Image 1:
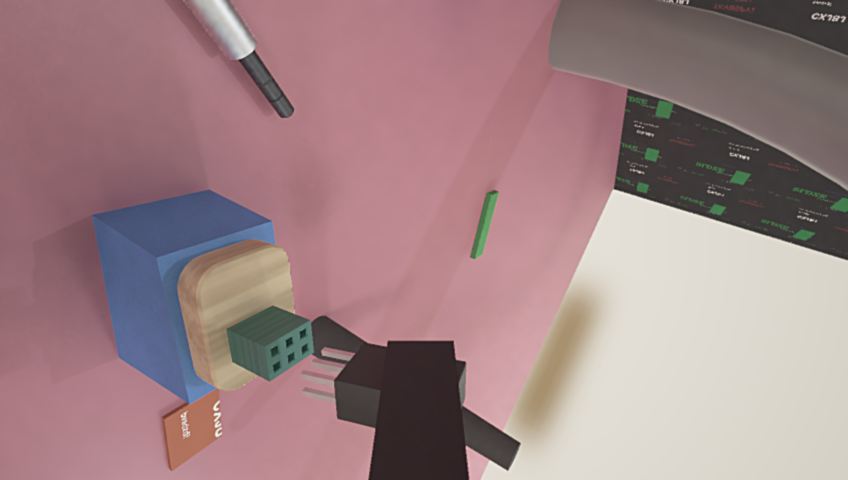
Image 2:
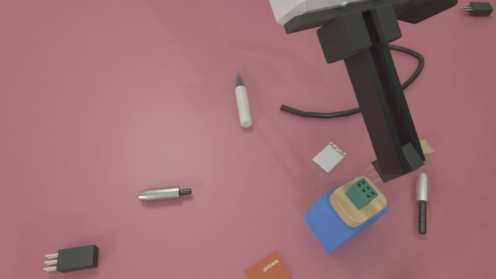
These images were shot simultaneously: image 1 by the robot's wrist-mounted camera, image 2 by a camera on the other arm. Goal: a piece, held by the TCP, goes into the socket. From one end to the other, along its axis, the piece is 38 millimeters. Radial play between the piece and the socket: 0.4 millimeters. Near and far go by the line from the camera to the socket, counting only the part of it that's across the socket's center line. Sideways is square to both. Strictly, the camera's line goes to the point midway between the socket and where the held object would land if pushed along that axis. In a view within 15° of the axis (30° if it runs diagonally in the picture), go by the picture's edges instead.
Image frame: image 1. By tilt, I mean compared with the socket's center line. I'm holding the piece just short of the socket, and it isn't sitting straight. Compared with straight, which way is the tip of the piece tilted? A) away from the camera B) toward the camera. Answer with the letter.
B
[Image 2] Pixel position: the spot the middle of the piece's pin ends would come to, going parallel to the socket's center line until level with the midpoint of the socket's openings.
[363, 183]
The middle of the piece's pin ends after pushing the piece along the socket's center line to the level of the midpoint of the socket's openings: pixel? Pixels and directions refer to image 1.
[277, 353]
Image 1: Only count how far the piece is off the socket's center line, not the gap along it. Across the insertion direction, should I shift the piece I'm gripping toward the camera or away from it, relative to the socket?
I should shift it away from the camera.
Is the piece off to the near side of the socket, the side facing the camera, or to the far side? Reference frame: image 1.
near
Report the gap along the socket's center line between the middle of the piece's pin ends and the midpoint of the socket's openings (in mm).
13.8 mm
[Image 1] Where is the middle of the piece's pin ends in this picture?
[313, 370]
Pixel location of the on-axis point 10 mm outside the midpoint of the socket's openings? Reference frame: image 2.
[372, 182]
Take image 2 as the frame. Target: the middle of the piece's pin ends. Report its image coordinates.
[372, 174]
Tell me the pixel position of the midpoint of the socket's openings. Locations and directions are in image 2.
[366, 188]
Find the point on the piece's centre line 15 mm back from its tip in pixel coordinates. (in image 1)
[367, 382]
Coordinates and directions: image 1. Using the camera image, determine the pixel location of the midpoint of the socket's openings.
[290, 349]
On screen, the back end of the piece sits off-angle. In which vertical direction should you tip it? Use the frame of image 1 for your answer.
Down
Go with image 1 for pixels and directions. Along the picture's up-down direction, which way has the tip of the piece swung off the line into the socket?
Downward
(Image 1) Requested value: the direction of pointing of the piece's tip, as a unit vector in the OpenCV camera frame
[-0.95, -0.11, 0.29]
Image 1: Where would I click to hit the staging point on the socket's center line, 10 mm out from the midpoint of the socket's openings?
[316, 361]
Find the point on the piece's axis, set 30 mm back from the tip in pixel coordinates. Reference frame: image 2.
[402, 160]
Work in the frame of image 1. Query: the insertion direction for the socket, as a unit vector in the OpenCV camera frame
[-0.84, -0.19, 0.51]
